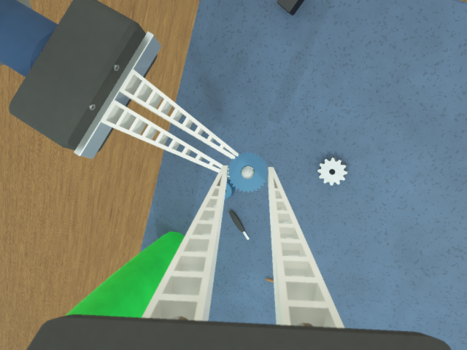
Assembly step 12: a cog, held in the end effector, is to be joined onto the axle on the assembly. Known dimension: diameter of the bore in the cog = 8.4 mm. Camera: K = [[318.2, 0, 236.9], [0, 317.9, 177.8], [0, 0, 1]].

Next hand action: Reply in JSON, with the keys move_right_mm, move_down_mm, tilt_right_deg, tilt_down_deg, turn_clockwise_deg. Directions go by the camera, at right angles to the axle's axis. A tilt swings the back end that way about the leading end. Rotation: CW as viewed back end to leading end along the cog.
{"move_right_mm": 0.0, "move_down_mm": 0.0, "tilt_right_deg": 0, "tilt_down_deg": 0, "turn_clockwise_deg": 0}
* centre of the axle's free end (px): (247, 172)
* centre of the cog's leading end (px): (247, 172)
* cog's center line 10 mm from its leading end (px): (247, 172)
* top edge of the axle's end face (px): (247, 166)
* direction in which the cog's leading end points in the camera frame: [0.03, 0.01, 1.00]
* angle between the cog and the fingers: 32°

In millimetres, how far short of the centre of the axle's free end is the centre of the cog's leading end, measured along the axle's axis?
Unclear from nearly end-on: roughly 0 to 9 mm. A side view would settle it.
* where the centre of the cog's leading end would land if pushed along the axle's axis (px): (247, 172)
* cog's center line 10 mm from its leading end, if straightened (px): (247, 172)
